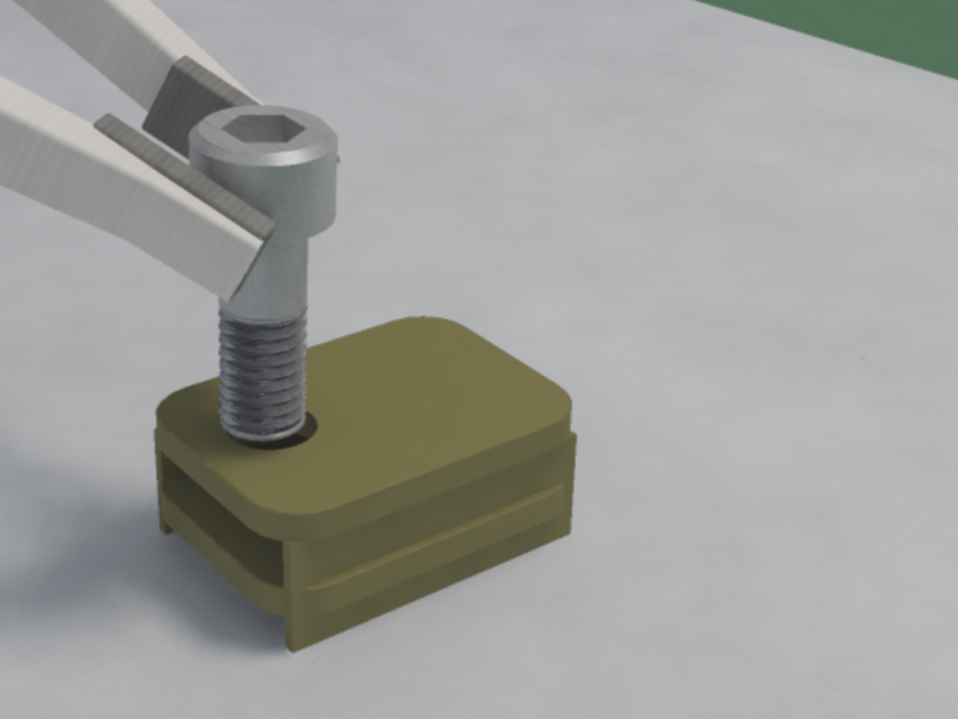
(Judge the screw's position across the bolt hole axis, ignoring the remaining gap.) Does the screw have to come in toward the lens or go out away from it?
out

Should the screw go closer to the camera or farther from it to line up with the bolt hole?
Farther

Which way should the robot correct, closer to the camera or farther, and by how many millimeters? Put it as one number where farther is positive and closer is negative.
+3.8 mm

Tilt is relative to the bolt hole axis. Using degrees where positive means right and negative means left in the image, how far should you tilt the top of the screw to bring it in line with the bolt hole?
-2°

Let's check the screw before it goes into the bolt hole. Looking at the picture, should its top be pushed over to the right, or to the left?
Left

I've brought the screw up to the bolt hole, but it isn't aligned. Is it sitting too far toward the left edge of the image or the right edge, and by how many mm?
The left edge, 2.1 mm
